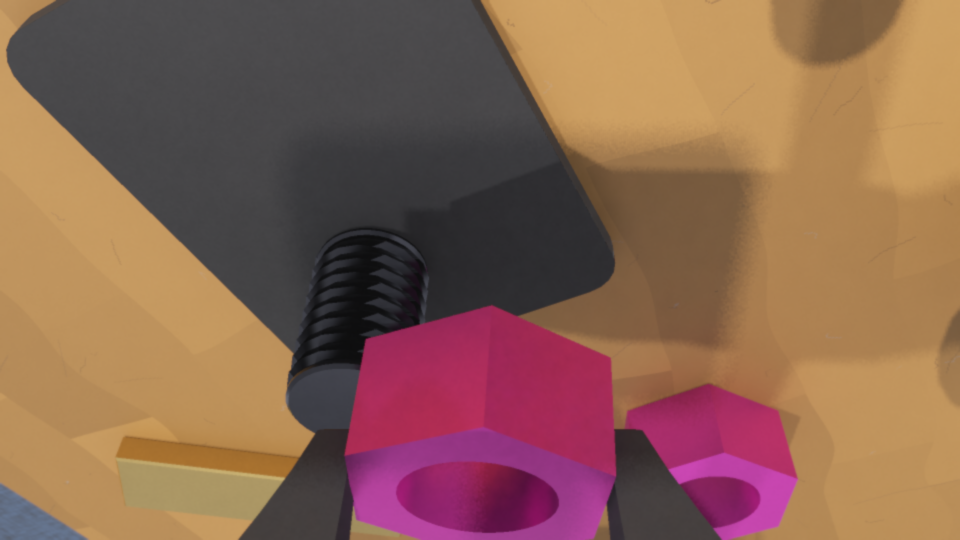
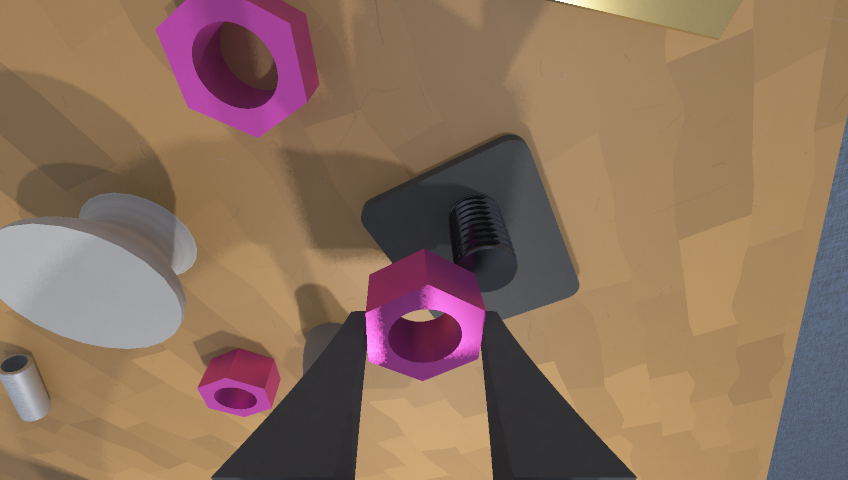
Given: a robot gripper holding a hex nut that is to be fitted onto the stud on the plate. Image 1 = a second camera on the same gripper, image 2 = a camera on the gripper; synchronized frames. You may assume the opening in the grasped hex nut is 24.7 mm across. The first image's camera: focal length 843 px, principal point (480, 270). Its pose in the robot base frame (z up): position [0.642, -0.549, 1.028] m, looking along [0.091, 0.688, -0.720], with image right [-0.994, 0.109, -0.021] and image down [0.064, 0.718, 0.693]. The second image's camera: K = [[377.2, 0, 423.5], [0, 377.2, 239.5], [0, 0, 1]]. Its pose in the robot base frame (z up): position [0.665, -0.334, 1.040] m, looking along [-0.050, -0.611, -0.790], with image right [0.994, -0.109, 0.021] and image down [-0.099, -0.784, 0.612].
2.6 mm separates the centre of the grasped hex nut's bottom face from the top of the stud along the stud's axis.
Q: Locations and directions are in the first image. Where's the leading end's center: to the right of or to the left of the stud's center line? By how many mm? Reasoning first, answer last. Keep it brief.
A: Leading end at (485, 384), stud at (349, 407)
Gap along the axis ≈ 2.6 mm
Pushed straight on, it lands at (485, 372)
Its miss has a component of 131.7 px to the right
Scale that way ≈ 5.78 px/mm
Offset = 131.7 / 5.78 = 22.8 mm
Answer: Right, 22.8 mm

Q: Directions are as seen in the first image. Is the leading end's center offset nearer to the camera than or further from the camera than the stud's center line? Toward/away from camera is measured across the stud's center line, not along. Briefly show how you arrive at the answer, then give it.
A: The first image: leading end at (485, 384), stud at (349, 407)
The second image: leading end at (421, 297), stud at (486, 271)
Let g be the gap along the axis, d the offset away from the first image's camera, and s the offset to the right in the first image
s ≈ 22.8 mm
In the first image it looks -6.8 mm out along the axis: 0.81 g + 0.59 d - 0.05 s = -6.8
In the second image it looks 4.5 mm out along the axis: 0.69 g - 0.67 d - 0.26 s = 4.5
Solving: g = 2.5 mm, d = -13.0 mm
Answer: Nearer

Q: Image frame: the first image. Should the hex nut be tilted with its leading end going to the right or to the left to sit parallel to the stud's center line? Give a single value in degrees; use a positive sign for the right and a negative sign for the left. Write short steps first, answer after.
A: Leading end at (485, 384)
20 mm back along its center line: (477, 497)
If it were straight, that would be at (483, 490)
The difference has a component of 4.1 px to the left
At about 6.62 px/mm, that's 4.1 / 6.62 = 0.6 mm
Its back end leans asin(0.6 / 20) = 2° that way, so its leading end points to the right
Answer: -2

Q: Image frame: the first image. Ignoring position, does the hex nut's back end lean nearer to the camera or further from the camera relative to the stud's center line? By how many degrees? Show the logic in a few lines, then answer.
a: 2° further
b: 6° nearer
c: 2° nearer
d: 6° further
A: If it were straight, the hex nut would be seen about 52° from end-on
It's seen about 58° from end-on
Its back end leans 58 - 52 = 6° further from the camera, so its leading end points nearer to the camera
Answer: d
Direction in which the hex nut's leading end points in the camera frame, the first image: [0.06, -0.77, 0.64]
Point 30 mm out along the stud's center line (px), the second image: (501, 338)
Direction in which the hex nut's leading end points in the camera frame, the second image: [-0.06, -0.52, 0.85]
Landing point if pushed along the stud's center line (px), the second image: (421, 292)

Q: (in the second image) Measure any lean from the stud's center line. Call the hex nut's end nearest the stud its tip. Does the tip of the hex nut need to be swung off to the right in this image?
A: Yes.

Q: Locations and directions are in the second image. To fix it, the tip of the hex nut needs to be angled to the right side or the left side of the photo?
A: It needs to be angled to the right side.
